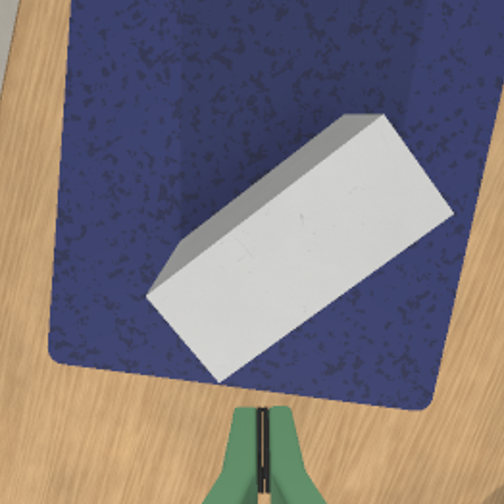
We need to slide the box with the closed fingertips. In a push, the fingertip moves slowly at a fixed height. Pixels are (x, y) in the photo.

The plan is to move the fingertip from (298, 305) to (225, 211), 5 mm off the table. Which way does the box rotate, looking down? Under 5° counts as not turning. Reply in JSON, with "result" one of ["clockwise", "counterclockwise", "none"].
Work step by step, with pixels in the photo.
In the photo, it goes mostly up.
The center of mass is at (290, 230). Projected to the push's height, it's at (285, 214).
The push's line passes left of the center of mass.
Pushing up, left of the center of mass, turns it clockwise.
Answer: {"result": "clockwise"}
